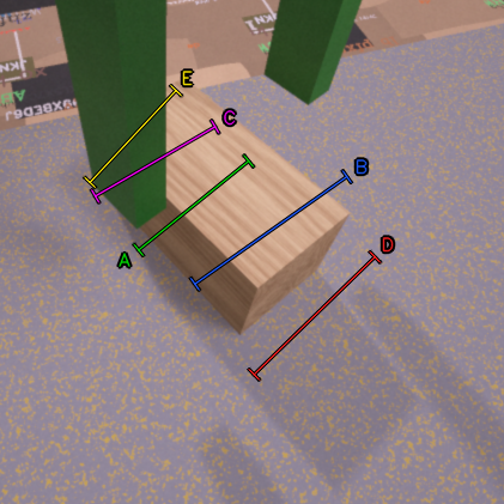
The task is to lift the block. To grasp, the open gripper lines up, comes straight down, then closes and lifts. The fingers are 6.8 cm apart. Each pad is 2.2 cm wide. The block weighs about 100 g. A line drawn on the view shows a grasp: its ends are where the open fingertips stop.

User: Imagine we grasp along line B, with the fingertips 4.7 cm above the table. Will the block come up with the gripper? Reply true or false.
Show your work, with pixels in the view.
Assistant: Open fingertips: [194, 283] and [346, 176]
Way in: clear.
Between the pads: nothing. They close 0.4 cm short of it.
Answer: false
